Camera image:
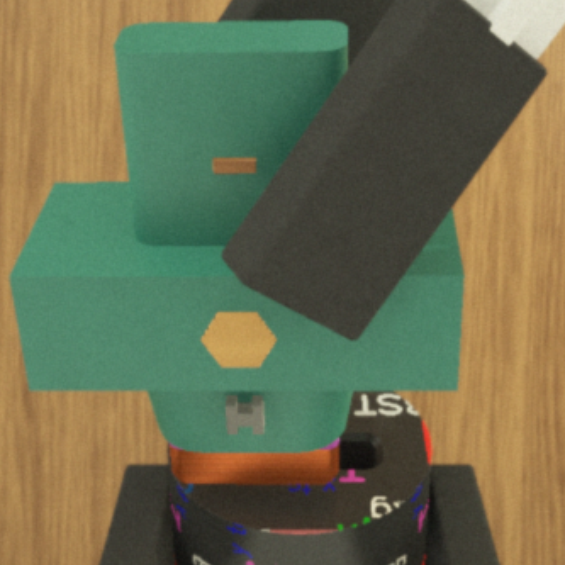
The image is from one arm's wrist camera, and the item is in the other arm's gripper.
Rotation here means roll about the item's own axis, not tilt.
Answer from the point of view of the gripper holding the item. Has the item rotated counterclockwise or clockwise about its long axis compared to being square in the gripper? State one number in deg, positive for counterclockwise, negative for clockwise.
-26
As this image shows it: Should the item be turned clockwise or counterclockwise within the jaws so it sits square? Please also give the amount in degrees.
26 deg counterclockwise
